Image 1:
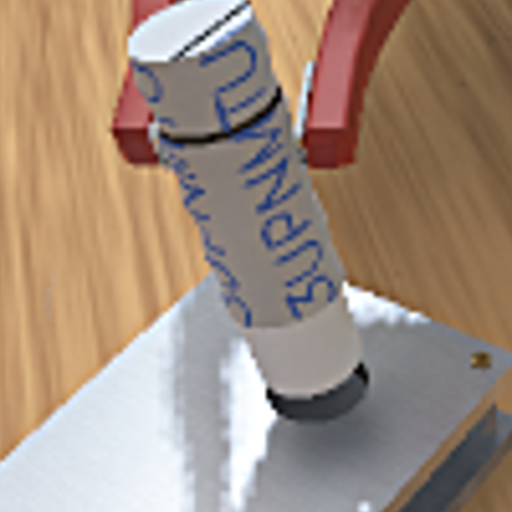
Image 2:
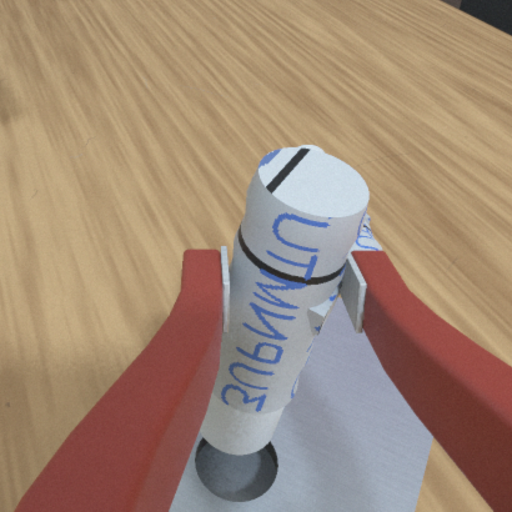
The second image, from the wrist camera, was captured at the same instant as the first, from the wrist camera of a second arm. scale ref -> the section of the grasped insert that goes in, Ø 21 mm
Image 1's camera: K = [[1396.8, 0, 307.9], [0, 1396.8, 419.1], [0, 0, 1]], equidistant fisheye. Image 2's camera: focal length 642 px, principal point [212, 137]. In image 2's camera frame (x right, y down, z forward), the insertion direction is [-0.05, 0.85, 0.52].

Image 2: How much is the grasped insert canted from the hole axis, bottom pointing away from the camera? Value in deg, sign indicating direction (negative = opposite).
0
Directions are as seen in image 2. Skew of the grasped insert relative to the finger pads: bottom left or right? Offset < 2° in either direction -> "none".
left
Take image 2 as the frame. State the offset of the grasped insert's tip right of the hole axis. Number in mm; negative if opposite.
-1.9
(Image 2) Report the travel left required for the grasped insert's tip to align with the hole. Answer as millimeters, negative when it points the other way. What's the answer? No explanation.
-1.9
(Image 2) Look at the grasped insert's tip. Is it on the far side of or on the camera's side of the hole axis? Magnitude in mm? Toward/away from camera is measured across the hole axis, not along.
far side, 4.3 mm
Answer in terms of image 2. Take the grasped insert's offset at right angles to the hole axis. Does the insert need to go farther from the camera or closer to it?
Closer to the camera, by 4.3 mm.
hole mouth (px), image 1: [316, 384]
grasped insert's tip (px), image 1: [311, 361]
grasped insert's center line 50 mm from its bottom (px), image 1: [234, 150]
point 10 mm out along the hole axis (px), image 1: [309, 349]
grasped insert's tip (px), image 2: [233, 416]
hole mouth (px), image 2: [236, 460]
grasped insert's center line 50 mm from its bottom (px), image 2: [281, 274]
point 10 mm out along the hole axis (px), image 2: [239, 436]
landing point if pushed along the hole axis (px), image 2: [231, 443]
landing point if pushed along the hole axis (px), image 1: [319, 401]
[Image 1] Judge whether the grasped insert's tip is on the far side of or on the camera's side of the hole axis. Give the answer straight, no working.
camera's side
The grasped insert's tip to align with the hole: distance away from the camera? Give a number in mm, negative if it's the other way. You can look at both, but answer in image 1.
4.7
